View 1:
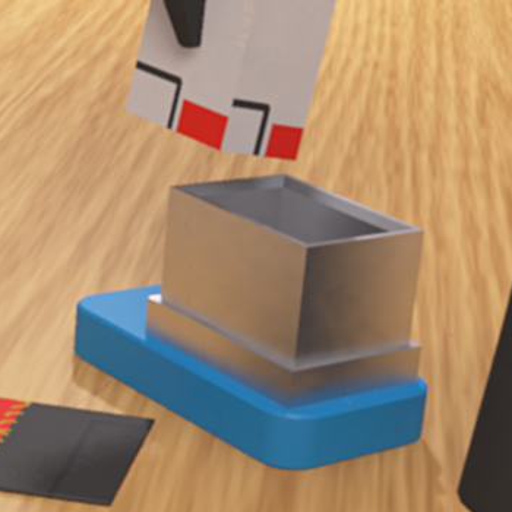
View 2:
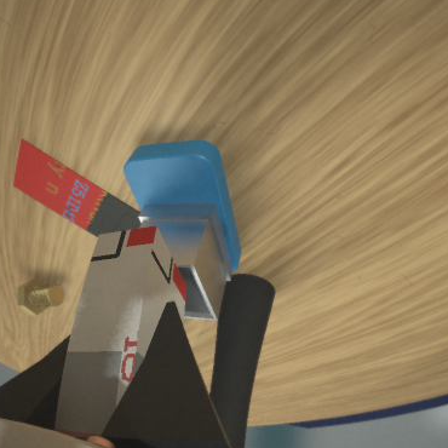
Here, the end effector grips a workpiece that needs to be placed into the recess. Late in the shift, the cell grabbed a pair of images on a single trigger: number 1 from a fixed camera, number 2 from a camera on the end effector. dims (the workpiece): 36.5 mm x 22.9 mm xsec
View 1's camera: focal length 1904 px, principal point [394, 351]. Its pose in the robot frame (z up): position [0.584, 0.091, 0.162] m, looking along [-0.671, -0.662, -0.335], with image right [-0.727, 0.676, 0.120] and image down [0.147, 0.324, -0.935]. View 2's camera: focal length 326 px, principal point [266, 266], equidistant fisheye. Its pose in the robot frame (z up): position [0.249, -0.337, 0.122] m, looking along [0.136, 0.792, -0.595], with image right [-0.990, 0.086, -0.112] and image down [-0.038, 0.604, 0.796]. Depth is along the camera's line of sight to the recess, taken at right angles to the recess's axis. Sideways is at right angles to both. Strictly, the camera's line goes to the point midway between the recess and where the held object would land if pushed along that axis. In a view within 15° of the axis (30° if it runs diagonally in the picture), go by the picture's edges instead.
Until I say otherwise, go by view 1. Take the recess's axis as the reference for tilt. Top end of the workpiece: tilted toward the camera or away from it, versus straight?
Away
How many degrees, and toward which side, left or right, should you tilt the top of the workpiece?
8.2 degrees, left
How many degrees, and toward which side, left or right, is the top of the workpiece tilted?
8.2 degrees, right
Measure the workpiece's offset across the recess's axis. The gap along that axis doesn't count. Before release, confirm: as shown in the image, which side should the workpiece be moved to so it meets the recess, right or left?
Right
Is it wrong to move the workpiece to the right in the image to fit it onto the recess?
No
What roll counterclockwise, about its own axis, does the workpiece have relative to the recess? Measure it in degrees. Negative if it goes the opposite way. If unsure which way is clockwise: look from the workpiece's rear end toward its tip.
0.0
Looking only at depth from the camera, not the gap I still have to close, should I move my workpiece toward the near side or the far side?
Toward the near side.
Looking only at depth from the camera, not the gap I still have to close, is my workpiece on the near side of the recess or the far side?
It's on the far side.
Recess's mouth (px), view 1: [295, 207]
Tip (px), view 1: [209, 135]
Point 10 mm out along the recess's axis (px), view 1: [300, 164]
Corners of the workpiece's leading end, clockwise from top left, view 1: [125, 110], [199, 121], [295, 161], [220, 151]
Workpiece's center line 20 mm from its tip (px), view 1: [230, 51]
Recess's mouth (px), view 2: [173, 294]
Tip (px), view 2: [145, 262]
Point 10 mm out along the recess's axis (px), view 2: [168, 312]
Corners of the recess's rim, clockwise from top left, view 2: [133, 267], [187, 270], [209, 316], [163, 312]
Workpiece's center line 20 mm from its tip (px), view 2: [137, 307]
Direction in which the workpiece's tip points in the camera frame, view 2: [-0.07, -0.80, 0.60]
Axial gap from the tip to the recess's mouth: 7.5 mm
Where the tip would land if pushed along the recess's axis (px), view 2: [151, 247]
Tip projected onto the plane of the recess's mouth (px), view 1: [206, 166]
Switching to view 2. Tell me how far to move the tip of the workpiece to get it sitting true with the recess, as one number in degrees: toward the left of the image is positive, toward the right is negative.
-9.1°
